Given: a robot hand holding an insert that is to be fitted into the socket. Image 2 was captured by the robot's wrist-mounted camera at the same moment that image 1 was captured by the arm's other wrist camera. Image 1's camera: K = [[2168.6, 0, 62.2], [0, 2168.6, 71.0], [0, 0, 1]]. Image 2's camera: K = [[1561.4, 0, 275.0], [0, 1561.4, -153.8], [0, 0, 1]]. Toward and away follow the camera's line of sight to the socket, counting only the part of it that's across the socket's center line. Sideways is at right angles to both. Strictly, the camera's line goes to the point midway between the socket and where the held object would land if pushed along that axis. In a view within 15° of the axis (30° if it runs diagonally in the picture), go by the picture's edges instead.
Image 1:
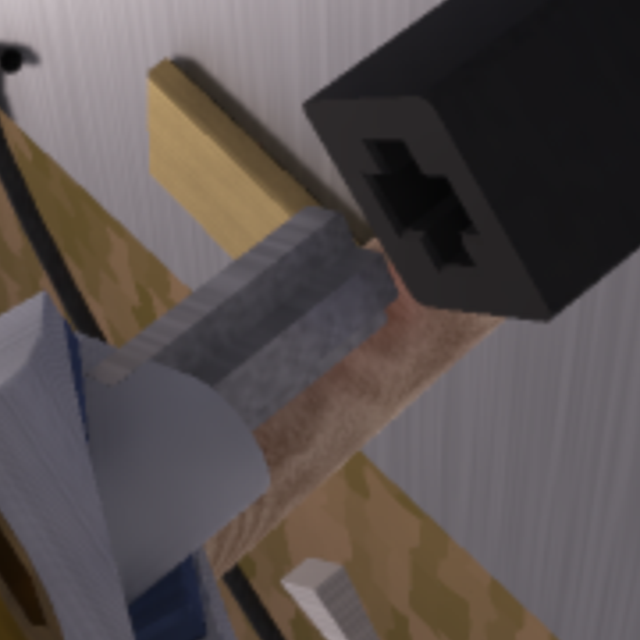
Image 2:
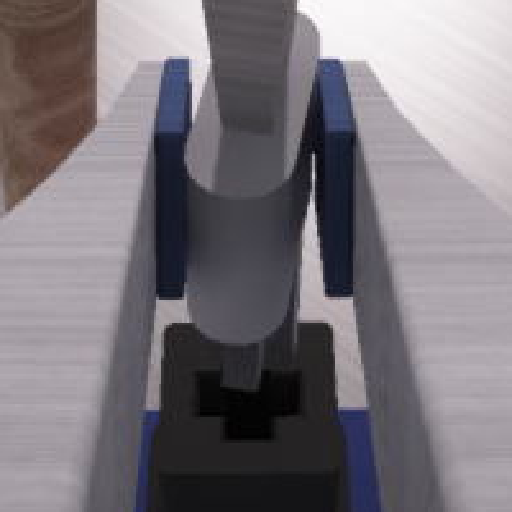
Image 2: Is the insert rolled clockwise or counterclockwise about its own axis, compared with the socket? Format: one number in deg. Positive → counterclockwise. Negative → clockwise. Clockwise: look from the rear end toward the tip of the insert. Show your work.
Across its tip, its midline runs from [205, 343] to [291, 358]
Matched to the socket, that would run from [204, 350] to [292, 350]
So it's rolled about 11° clockwise
So: -11
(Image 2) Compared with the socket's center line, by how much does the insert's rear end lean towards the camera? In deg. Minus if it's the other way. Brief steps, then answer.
If it were straight, the insert would be seen about 38° from end-on
It's seen about 33° from end-on
Its rear end leans 38 - 33 = 5° closer to the camera, so its tip points farther from the camera
So: +5
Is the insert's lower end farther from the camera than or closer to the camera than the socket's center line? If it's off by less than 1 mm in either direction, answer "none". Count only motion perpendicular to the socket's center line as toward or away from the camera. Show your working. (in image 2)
Image 2: tip at [248, 350], socket at [248, 393]
Image 1: tip at [350, 261], socket at [421, 207]
Let g be the gap along the axis, d the offset away from image 2's camera, and s the offset to the right in image 2
s ≈ 0.0 mm
In image 2 it looks 3.9 mm out along the axis: 0.59 g + 0.81 d = 3.9
In image 1 it looks 6.0 mm out along the axis: 0.91 g + 0.39 d - 0.14 s = 6.0
Solving: g = 6.6 mm, d = 0.0 mm
So: none
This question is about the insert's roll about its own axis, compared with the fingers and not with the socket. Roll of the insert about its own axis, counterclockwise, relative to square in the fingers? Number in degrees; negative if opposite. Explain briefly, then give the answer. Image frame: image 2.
Across its tip, its midline runs from [205, 343] to [291, 358]
Square in the fingers, that would run from [204, 350] to [292, 350]
So it's rolled about 11° clockwise
So: -11
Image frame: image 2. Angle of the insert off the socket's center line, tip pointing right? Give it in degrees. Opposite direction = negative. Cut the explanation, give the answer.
-1
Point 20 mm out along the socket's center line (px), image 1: [197, 378]
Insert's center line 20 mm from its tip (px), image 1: [127, 436]
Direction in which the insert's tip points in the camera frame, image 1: [0.76, -0.52, 0.40]
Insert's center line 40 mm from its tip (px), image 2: [256, 65]
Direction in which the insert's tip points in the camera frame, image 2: [-0.03, 0.78, 0.62]
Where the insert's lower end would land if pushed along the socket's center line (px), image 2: [248, 392]
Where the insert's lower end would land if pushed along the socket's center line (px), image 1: [420, 207]
